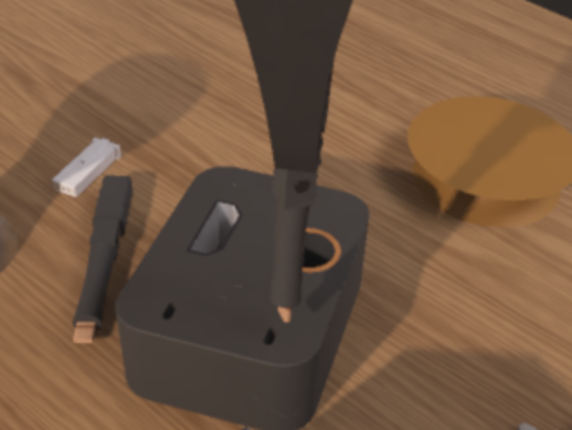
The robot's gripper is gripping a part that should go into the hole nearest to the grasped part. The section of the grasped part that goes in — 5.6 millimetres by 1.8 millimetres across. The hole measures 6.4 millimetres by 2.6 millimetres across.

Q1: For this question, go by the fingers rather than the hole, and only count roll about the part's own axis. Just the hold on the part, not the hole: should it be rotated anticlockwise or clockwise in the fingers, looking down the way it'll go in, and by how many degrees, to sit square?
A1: Clockwise, 29.2°

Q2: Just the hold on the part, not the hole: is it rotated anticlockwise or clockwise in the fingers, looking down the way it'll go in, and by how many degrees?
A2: Anticlockwise, 29.2°

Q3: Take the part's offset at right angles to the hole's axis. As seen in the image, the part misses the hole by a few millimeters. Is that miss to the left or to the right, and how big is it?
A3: To the right, 3.3 mm

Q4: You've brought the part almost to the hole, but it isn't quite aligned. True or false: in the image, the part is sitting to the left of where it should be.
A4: False

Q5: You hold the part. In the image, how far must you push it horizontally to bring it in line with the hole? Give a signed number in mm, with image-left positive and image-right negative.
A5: +3.3 mm

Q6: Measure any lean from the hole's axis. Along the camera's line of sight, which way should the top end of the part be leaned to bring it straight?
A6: Toward the camera

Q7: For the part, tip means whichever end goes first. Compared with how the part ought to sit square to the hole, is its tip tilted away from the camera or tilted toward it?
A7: Toward it

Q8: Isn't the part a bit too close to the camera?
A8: No

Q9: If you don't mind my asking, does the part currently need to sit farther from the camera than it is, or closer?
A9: closer

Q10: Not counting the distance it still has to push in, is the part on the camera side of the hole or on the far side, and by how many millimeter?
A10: On the far side, 1.4 mm.

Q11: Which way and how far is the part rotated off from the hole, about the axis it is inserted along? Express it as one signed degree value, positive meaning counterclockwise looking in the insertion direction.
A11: +38.7°

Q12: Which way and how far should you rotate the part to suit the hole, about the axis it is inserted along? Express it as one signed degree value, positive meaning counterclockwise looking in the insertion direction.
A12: -38.7°
